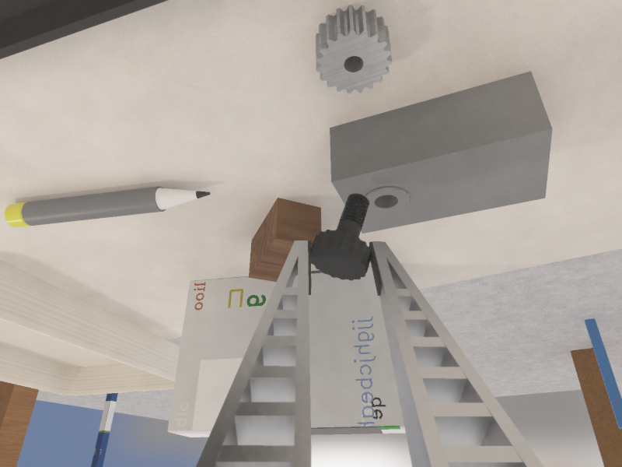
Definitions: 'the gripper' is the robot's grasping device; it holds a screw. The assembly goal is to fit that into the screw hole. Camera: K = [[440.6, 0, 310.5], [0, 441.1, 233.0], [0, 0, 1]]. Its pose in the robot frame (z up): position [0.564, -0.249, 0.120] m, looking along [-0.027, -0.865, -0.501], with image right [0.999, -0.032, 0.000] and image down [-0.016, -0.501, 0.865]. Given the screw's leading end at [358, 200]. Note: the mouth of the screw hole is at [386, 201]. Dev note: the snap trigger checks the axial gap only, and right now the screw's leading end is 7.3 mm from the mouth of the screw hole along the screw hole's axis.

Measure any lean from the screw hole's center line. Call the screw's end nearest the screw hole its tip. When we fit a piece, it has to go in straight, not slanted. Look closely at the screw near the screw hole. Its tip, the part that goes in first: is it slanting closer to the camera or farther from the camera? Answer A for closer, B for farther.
B

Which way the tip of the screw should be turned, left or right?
It should be turned to the left.

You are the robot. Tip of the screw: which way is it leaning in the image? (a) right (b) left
a

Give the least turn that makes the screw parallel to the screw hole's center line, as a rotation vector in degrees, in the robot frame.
[3, 18, 0]

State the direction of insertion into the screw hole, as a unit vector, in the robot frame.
[0.00, 0.00, -1.00]

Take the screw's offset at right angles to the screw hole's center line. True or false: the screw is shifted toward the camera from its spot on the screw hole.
True

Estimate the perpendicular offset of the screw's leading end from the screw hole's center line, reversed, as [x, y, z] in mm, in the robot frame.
[11.5, -12.0, 0.0]

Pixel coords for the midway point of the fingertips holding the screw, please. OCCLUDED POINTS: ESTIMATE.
[339, 246]

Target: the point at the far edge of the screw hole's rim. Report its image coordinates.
[386, 208]

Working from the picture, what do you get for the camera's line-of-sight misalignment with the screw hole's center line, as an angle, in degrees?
56°

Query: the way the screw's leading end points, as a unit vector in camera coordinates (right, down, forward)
[0.31, -0.80, 0.51]

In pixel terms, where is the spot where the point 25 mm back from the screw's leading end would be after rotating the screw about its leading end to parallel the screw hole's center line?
[363, 265]

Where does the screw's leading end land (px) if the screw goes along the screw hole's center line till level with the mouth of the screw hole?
[357, 183]
